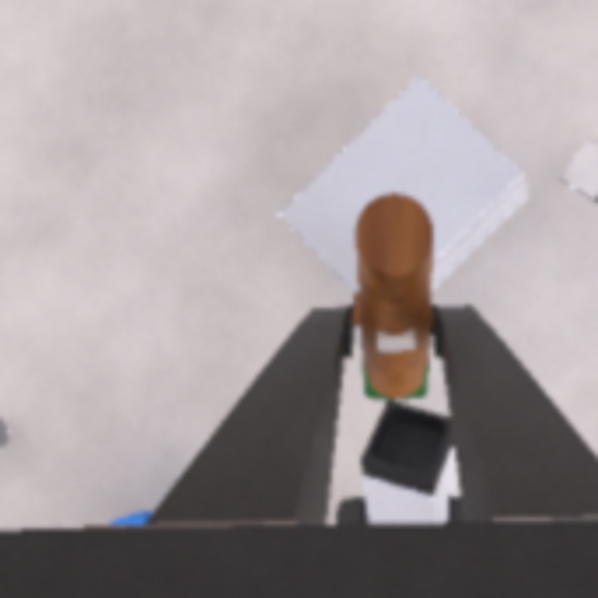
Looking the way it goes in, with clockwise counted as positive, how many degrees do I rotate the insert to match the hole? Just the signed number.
+21.2
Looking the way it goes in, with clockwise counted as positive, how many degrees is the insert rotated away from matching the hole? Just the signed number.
-21.2
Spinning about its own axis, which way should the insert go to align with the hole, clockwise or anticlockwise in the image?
It should go clockwise.
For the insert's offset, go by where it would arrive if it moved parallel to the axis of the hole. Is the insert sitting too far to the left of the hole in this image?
Yes
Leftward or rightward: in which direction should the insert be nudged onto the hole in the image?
Rightward
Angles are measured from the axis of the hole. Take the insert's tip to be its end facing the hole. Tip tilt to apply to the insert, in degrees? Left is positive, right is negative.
-2.6°
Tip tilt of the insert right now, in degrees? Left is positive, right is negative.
+2.6°
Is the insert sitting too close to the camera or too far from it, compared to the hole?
Too close
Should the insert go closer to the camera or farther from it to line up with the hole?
Farther
